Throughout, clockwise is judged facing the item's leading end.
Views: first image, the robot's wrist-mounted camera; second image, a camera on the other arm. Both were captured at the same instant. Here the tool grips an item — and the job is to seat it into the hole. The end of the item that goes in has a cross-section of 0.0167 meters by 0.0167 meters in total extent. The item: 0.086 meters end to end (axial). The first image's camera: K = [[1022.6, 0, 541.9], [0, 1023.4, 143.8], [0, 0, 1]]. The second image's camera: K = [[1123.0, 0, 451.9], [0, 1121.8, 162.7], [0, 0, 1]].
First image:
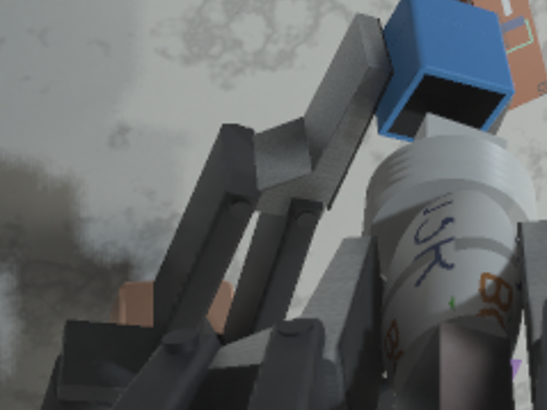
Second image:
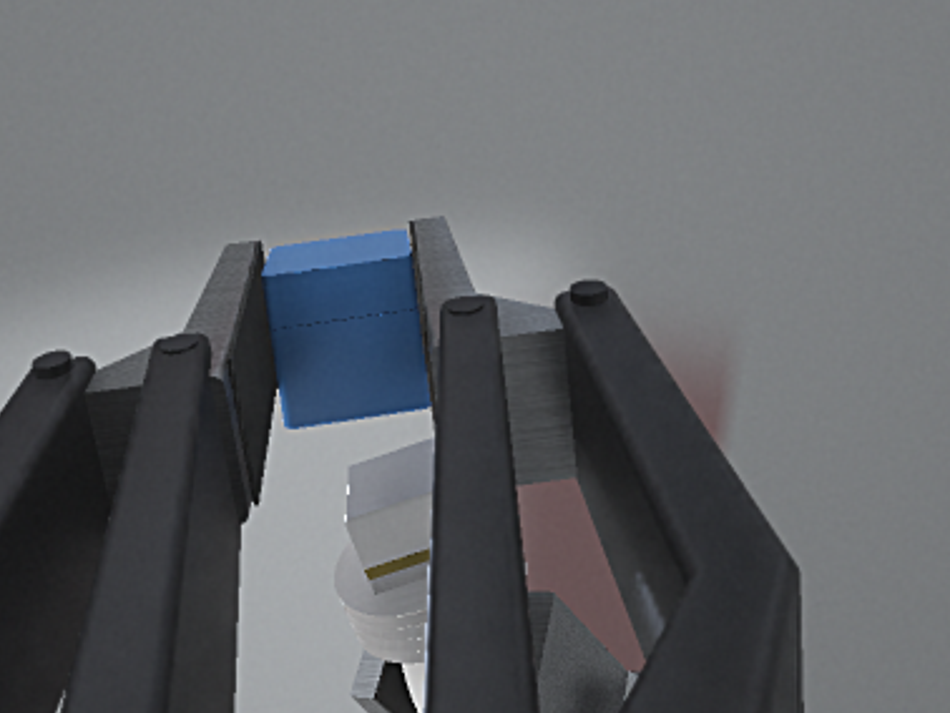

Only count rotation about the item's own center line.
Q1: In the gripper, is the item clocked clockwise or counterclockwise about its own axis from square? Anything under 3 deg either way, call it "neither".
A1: counterclockwise
